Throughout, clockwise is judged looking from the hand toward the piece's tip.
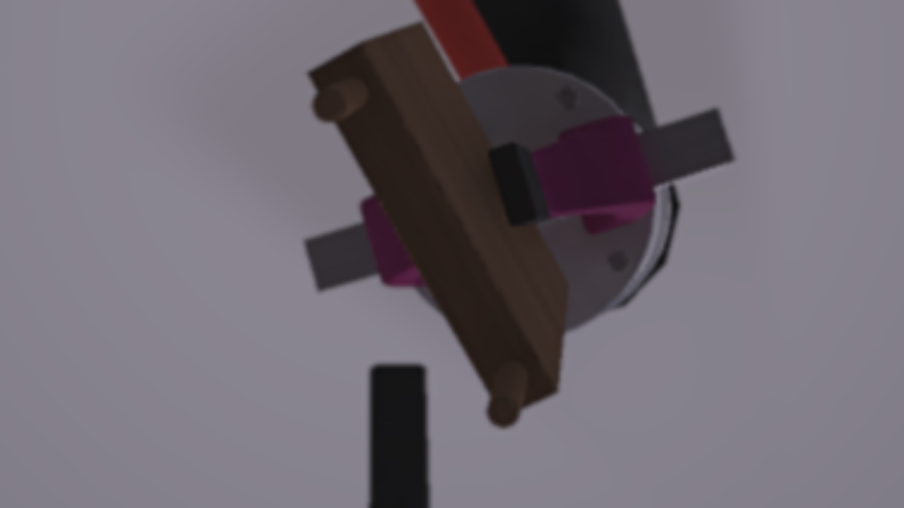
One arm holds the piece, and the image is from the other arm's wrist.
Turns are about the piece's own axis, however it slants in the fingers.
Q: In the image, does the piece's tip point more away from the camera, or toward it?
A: Toward

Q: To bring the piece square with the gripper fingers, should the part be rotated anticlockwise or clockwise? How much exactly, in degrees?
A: 10 degrees anticlockwise

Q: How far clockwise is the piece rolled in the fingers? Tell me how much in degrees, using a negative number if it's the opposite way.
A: 10
